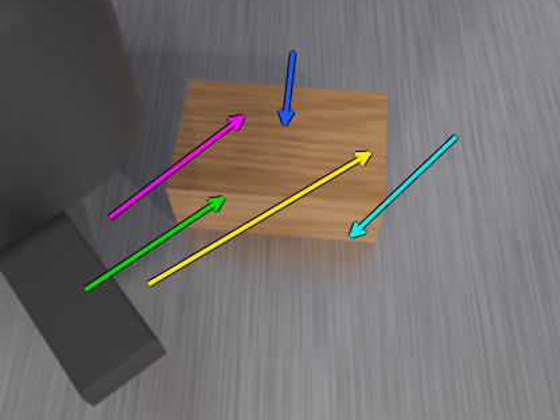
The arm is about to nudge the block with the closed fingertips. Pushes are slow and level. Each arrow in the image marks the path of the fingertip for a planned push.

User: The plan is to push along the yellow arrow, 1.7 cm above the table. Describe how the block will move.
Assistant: It slides, and turns counterclockwise by about 30° (seen from above).
